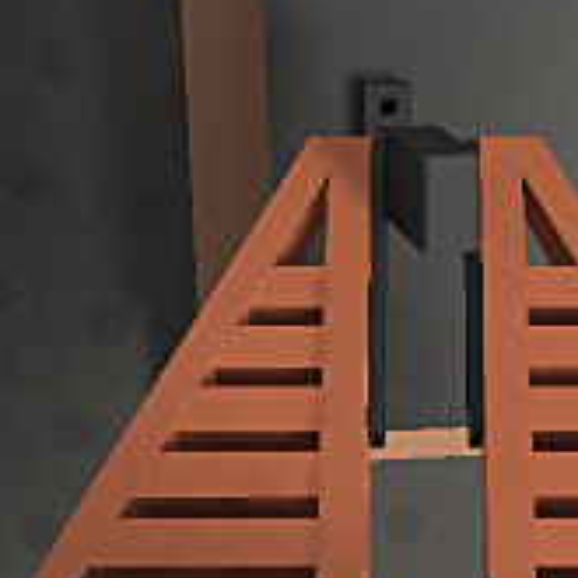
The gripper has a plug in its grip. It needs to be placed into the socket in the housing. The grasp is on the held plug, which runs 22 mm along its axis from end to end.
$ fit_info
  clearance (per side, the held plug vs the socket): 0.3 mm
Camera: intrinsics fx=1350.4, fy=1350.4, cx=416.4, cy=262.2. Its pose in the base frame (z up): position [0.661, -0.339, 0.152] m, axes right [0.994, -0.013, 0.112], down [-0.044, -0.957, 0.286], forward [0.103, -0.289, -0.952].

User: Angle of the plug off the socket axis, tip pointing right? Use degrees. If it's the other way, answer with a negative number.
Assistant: -10
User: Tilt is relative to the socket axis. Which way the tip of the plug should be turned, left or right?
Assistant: It should be turned to the right.
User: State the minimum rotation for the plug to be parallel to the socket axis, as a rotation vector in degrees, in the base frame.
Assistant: [0, -10, 0]
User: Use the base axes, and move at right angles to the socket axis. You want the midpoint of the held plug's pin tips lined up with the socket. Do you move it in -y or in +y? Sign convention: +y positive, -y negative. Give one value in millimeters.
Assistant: 0.6
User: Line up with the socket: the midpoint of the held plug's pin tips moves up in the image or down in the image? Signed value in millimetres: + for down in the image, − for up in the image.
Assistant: -0.6
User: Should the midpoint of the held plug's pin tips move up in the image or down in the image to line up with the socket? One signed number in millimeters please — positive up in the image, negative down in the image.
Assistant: 0.6
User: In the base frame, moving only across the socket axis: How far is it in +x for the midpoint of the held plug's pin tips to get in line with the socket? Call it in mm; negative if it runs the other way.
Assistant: 1.4
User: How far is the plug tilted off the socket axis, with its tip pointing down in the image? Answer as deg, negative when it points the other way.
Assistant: 0
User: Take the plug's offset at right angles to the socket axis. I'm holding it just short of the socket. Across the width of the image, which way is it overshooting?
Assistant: To the left.
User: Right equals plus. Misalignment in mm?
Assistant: -1.4 mm
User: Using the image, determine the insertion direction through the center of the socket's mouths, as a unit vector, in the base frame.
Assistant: [0.00, 0.00, -1.00]
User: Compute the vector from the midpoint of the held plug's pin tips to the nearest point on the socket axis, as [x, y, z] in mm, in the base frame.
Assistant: [1.4, 0.6, 0.0]
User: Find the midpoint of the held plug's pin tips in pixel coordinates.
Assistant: (382, 149)
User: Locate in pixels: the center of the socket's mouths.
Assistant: (388, 124)
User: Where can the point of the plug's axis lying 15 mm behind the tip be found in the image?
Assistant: (428, 185)
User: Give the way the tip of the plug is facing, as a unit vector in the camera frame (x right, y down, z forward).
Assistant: [-0.28, -0.28, 0.92]
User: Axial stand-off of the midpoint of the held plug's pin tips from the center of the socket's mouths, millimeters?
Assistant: Unclear from nearly end-on: probably 1 to 15 mm. A side view would help.
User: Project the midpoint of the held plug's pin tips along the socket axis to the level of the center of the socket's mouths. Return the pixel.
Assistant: (374, 130)
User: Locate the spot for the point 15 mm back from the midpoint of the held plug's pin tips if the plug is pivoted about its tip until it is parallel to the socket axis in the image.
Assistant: (398, 187)
